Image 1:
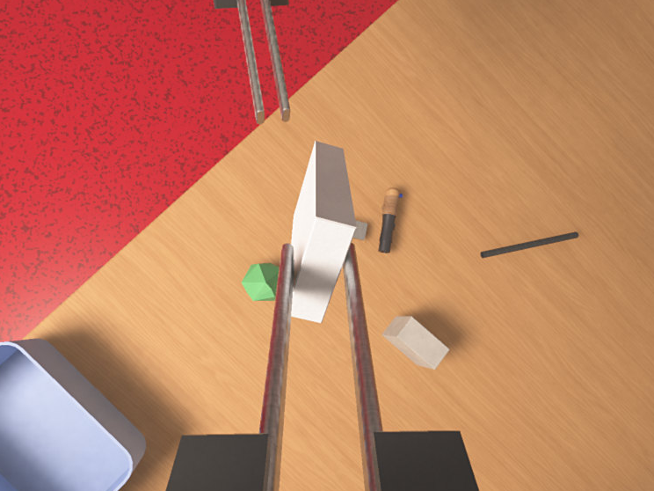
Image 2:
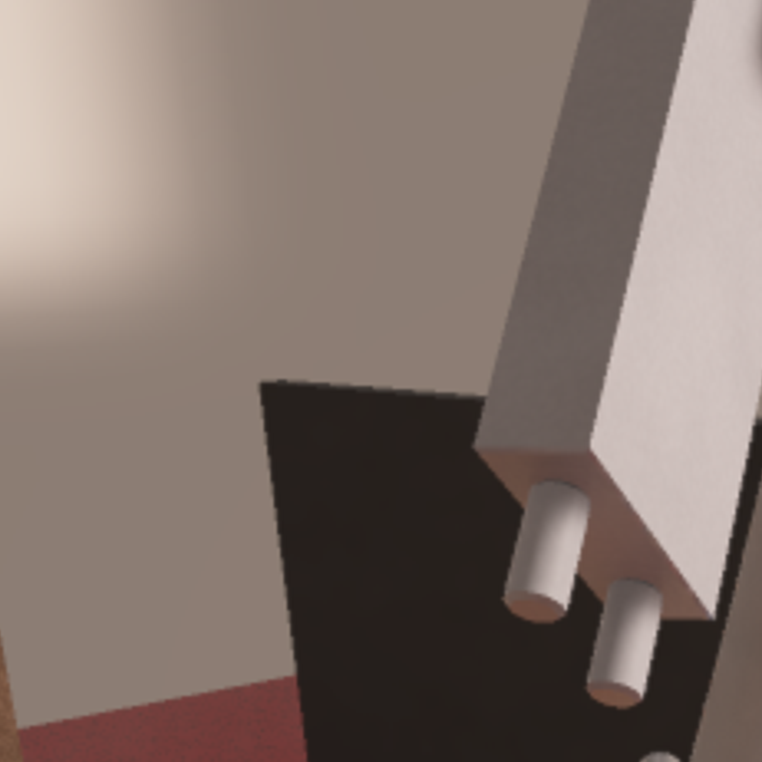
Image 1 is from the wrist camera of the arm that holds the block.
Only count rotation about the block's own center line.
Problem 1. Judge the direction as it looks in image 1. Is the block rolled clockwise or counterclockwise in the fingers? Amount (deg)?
17 deg clockwise

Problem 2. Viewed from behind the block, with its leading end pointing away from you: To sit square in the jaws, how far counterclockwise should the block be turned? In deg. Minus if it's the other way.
+17

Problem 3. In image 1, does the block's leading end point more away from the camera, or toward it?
away

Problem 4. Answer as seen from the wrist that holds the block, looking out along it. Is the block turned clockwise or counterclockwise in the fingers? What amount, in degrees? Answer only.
17 deg clockwise
